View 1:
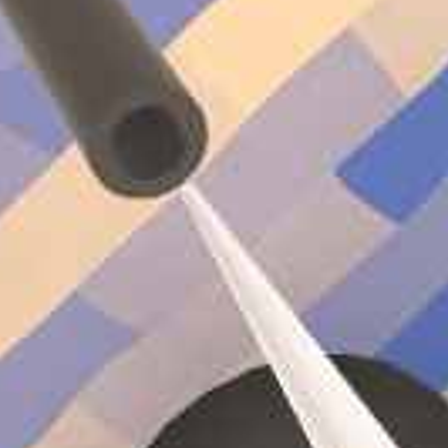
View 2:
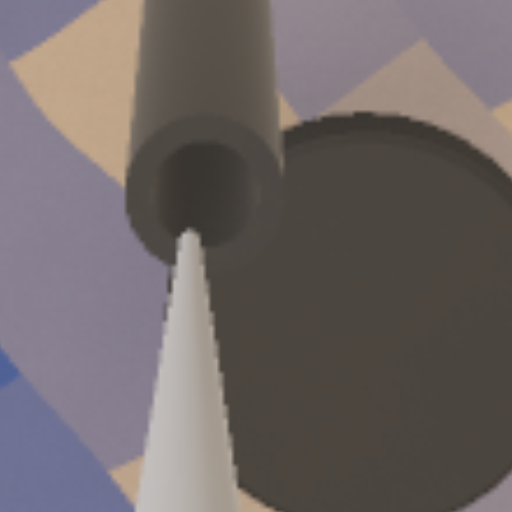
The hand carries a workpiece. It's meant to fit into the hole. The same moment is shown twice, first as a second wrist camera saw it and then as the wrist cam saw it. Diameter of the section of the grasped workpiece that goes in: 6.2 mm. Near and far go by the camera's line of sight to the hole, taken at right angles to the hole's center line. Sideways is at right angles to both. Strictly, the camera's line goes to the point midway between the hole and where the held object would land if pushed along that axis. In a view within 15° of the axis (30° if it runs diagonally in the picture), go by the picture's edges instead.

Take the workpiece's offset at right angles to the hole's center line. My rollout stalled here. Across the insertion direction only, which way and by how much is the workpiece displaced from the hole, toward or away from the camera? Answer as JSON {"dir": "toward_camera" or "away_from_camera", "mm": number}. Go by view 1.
{"dir": "toward_camera", "mm": 1}
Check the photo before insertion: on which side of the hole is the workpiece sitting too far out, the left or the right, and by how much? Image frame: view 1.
The right, 1 mm
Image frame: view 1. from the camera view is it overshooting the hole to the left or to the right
to the right
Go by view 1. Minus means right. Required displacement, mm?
1 mm
